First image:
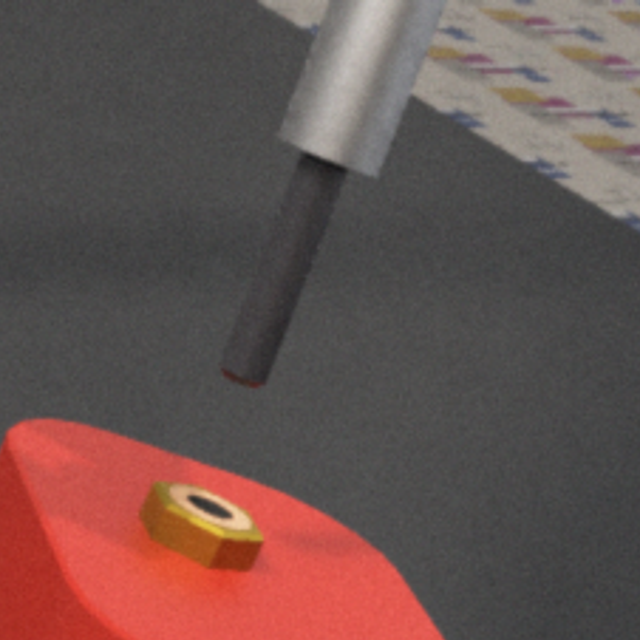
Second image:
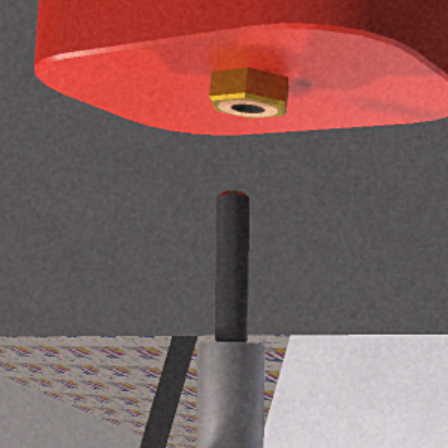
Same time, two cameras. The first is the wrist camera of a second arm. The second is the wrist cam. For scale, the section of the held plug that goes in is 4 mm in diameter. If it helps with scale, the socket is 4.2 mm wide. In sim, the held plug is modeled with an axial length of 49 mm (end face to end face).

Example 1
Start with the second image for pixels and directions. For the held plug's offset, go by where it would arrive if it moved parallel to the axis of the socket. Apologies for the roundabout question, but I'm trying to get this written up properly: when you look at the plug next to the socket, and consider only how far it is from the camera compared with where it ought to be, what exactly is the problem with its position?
It's too close to the camera
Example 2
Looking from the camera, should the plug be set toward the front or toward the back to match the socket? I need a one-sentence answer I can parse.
It should be set toward the back.
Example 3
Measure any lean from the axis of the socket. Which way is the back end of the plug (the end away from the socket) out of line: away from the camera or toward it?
Toward it
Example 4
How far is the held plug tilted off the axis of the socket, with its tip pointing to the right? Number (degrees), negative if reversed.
-5
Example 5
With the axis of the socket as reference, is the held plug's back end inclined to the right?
Yes
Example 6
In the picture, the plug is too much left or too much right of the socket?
Too much left
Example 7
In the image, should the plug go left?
No
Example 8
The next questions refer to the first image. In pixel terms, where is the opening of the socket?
(210, 507)
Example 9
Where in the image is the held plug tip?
(239, 381)
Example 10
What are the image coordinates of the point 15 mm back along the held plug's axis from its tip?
(312, 195)
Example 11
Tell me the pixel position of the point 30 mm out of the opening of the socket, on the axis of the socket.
(371, 152)
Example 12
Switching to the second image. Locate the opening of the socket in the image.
(248, 108)
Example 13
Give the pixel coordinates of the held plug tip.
(233, 193)
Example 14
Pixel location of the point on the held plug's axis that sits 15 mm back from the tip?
(231, 320)
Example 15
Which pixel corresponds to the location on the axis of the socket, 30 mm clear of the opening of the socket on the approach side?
(222, 359)
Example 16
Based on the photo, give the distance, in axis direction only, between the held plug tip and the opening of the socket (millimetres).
10.3
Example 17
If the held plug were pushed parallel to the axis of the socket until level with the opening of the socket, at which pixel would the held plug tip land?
(241, 103)
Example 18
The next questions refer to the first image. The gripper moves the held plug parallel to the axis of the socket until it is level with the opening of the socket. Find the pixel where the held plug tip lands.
(186, 498)
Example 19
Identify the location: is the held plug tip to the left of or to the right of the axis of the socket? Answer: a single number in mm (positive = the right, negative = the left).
-2.0
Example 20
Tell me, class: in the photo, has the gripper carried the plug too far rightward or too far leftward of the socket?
It has carried it too far leftward.
